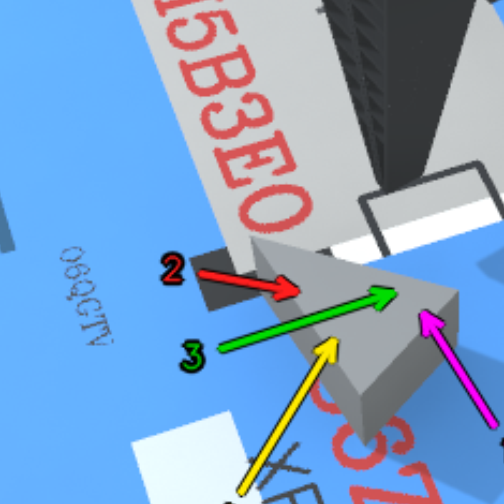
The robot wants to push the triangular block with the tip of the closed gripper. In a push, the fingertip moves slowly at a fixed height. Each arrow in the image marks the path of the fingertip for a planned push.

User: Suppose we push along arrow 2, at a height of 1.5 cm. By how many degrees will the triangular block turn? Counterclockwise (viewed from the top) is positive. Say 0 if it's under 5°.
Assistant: -22
